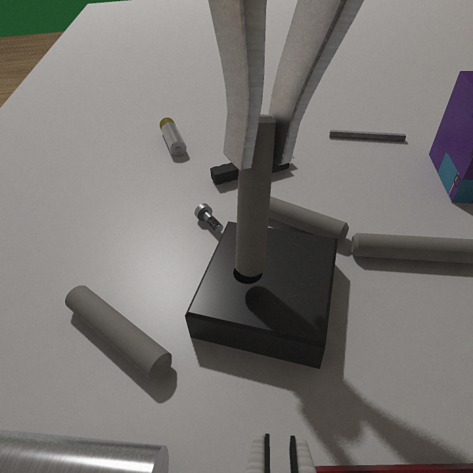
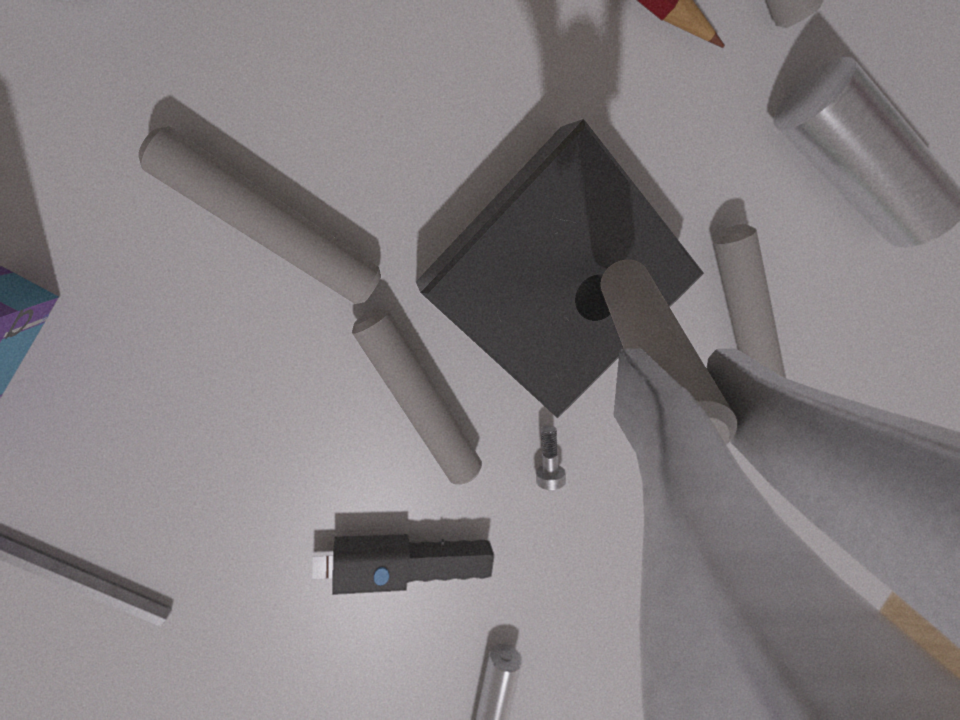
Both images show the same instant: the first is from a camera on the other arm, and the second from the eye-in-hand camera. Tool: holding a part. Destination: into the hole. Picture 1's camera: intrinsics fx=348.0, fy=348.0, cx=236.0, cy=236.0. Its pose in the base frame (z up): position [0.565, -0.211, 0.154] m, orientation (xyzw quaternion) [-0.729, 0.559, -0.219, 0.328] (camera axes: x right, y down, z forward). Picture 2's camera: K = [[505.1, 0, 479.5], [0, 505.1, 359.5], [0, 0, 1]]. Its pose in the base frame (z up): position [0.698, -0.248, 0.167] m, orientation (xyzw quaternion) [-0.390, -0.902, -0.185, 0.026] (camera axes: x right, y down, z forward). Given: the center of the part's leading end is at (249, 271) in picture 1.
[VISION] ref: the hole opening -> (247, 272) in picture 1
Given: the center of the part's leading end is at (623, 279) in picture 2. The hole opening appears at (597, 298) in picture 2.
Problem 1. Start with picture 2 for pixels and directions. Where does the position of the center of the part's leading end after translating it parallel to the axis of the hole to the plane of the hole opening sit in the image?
(608, 273)
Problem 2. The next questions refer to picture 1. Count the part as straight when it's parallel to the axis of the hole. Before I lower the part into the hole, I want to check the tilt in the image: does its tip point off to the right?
No
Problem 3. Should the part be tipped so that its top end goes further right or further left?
left
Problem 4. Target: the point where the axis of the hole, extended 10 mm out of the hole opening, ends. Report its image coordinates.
(247, 258)
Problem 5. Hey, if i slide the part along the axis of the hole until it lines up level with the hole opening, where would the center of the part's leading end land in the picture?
(250, 285)
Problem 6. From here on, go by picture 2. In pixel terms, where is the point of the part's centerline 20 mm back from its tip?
(638, 310)
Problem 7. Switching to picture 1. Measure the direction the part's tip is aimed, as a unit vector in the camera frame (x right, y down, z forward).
[-0.03, 0.91, 0.41]
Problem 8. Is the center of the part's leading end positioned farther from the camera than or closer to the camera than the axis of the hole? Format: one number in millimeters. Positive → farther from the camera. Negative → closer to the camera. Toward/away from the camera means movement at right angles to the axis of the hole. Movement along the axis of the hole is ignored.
-8.1
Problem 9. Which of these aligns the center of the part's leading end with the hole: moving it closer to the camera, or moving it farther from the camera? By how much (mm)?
8.1 mm farther
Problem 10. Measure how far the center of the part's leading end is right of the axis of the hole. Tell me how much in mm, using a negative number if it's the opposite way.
0.9
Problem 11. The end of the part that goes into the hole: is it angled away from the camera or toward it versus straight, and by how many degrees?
Toward the camera, 19°
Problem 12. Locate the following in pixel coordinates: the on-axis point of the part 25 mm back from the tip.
(252, 221)
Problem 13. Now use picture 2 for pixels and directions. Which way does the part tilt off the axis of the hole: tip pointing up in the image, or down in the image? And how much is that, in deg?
18 degrees up
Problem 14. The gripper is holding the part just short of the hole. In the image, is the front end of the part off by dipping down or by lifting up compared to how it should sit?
up
